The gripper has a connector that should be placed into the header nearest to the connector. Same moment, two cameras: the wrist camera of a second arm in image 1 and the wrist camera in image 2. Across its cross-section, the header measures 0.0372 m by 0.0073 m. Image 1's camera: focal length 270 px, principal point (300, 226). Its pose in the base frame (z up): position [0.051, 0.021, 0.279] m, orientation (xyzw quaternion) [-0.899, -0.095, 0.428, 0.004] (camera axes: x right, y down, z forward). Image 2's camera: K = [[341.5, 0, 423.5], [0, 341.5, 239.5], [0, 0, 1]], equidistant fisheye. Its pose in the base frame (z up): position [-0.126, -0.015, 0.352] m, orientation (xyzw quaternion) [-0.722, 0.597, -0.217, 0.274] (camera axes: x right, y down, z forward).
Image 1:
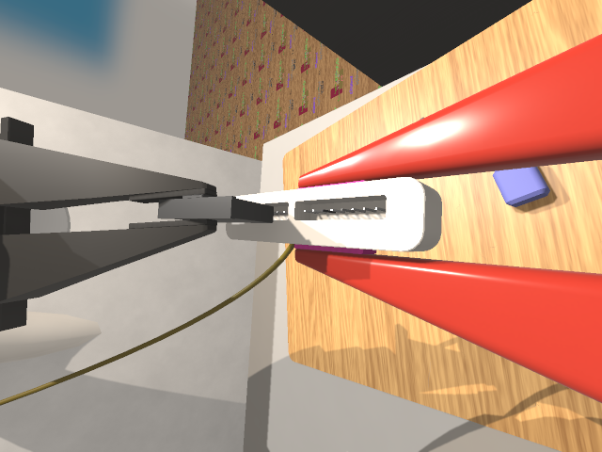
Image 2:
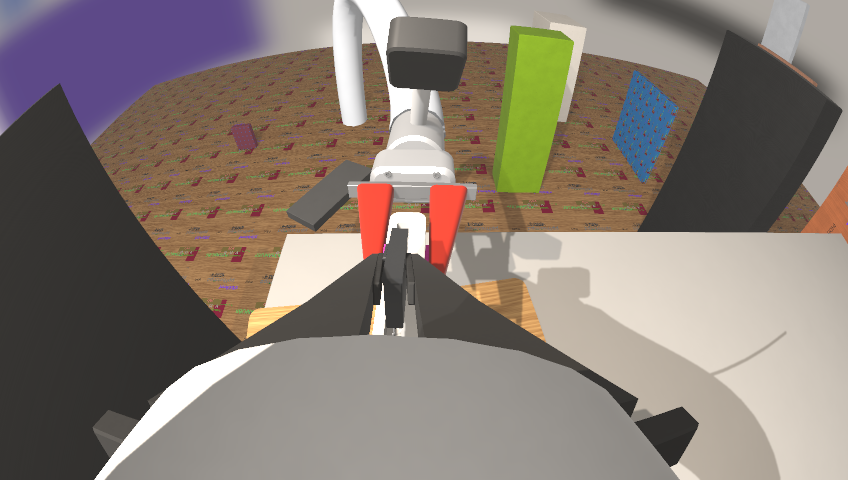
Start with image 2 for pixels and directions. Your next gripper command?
Tilt the connector's rear end 12.3 degrees toward the viewer, pivoting on its leading end. Shift the connector 1.4 mm to the left and 3.4 mm away from the viewer. Then guide it straight in.
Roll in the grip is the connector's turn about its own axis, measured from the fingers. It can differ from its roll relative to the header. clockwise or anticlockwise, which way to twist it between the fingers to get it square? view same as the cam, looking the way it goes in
anticlockwise
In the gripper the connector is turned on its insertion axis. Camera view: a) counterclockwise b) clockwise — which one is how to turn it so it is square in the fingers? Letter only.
a
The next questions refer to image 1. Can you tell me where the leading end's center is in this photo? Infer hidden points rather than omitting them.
(239, 215)
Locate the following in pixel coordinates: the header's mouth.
(258, 212)
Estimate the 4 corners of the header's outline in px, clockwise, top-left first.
(234, 205), (288, 201), (287, 220), (233, 220)
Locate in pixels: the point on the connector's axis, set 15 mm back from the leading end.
(211, 211)
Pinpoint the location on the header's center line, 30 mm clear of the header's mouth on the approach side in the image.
(192, 203)
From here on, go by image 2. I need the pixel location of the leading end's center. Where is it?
(398, 299)
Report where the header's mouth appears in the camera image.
(395, 304)
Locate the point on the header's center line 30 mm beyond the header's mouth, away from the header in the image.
(391, 256)
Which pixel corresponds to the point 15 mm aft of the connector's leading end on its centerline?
(397, 269)
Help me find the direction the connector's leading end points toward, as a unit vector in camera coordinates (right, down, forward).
[-0.02, 0.88, 0.48]
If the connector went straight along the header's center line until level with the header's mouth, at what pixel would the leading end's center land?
(398, 310)
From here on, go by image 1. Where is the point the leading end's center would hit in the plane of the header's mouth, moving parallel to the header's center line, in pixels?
(253, 216)
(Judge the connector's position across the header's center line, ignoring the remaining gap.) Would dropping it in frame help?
No
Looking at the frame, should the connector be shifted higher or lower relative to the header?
Higher
